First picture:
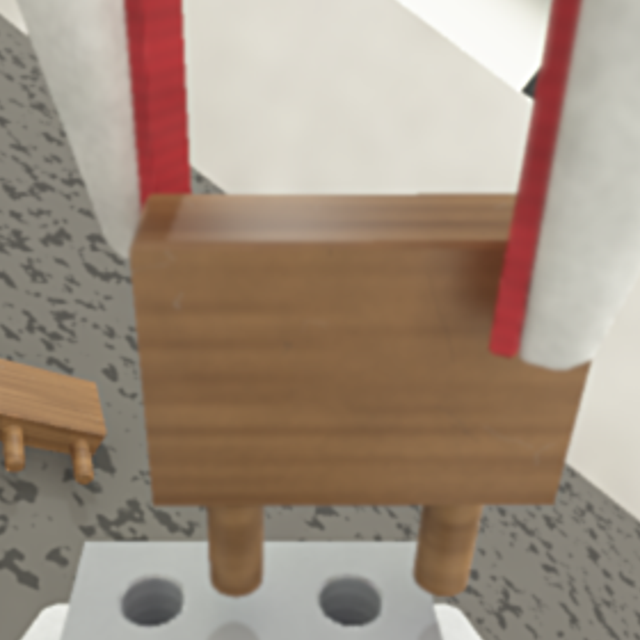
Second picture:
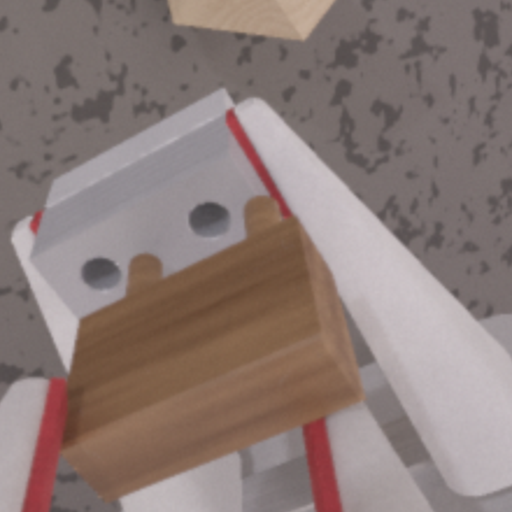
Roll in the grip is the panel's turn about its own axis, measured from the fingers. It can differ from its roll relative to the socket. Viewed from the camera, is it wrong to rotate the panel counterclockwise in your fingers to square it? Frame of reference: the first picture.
Yes
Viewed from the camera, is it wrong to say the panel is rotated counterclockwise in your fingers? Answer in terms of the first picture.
No
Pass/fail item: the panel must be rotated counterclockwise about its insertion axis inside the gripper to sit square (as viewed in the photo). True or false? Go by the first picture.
False
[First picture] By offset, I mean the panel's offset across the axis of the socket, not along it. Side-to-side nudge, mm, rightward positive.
-7.5 mm
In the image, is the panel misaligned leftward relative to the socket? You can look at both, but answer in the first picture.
No
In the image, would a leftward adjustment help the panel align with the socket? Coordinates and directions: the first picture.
Yes
